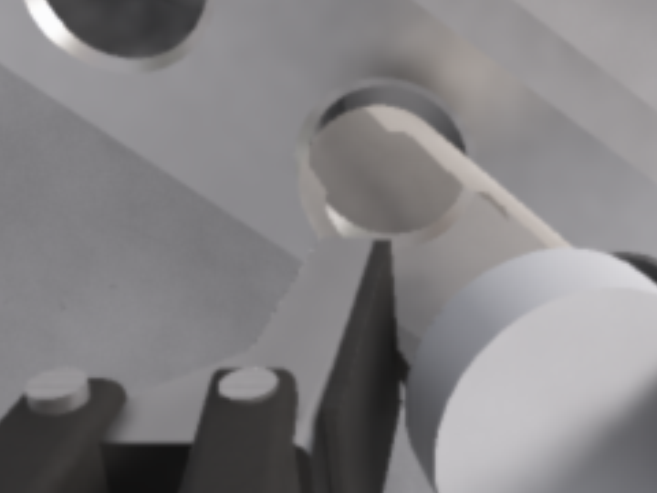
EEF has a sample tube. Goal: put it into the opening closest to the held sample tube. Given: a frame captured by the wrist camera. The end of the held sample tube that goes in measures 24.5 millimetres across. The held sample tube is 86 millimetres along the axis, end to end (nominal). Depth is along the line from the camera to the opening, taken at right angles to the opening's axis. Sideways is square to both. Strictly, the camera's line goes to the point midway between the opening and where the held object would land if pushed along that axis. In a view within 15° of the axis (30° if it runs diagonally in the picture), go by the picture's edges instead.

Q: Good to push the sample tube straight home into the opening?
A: No. Swing the sample tube's rear end 18° left and 13° to the far side, pivoting on its leading end. Move the sample tube 3.1 mm to the far side. Then guide it straight in.

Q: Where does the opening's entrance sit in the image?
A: (386, 166)

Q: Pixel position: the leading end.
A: (374, 179)

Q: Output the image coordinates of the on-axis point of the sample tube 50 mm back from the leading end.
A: (469, 292)

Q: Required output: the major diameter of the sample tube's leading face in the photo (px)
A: 137 px

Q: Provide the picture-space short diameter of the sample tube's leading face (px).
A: 129 px

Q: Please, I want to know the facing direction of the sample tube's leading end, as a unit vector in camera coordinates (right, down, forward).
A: [-0.36, -0.32, 0.87]

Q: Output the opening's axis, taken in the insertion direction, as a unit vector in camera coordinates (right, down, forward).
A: [0.00, -0.42, 0.91]

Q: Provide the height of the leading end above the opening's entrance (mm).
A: 14.2 mm

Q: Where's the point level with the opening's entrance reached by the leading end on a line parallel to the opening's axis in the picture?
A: (386, 148)

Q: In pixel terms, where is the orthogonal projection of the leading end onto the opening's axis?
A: (375, 197)
